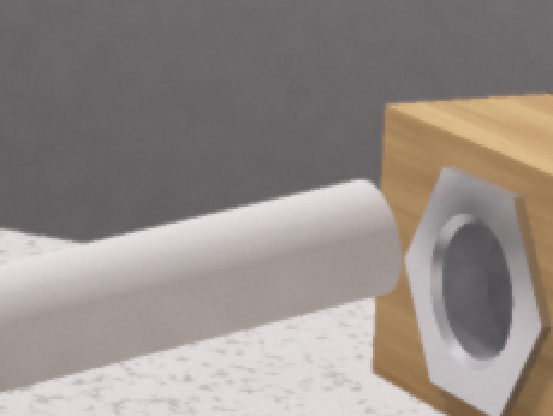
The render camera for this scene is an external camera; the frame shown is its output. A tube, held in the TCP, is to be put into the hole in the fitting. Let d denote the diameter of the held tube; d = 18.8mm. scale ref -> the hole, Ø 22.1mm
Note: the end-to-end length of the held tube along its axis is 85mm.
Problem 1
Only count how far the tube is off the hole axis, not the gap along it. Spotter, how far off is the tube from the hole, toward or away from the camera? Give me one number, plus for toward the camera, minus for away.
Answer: -15 mm
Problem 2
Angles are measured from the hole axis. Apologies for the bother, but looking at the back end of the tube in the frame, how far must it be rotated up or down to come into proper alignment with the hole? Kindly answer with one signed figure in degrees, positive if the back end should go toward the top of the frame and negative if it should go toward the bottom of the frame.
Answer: +7°
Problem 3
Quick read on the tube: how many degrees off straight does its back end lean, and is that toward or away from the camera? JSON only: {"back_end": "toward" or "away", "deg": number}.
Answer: {"back_end": "away", "deg": 2}
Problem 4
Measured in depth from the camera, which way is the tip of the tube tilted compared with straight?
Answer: Toward the camera
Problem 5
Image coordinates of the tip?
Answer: x=371, y=237
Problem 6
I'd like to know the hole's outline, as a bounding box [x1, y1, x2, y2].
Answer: [434, 223, 507, 361]
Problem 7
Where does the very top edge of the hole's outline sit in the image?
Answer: x=463, y=222
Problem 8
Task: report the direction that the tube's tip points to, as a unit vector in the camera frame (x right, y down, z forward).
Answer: [0.85, -0.23, 0.47]
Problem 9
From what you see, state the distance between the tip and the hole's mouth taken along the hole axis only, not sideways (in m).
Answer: 0.008 m
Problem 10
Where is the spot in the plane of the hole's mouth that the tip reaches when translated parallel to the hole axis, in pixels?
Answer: x=416, y=233
